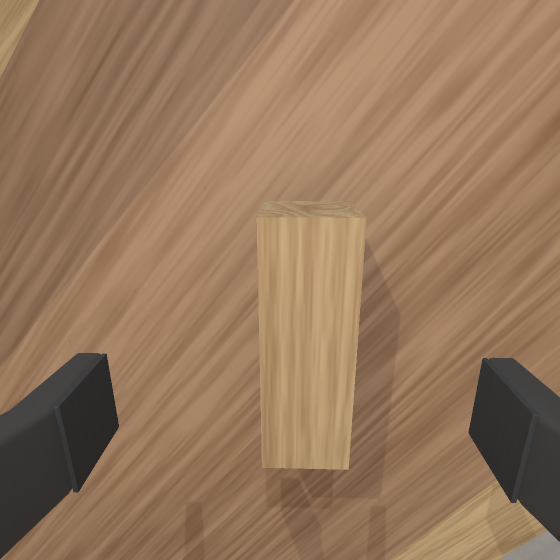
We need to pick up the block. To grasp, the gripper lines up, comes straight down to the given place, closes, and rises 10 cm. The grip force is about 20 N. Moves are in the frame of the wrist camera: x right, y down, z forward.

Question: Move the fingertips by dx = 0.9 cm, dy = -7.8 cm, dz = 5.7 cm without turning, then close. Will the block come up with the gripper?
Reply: No.

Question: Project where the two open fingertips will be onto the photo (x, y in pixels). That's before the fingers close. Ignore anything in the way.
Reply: [194, 166] and [426, 165]

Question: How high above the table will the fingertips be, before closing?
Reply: 1.4 cm
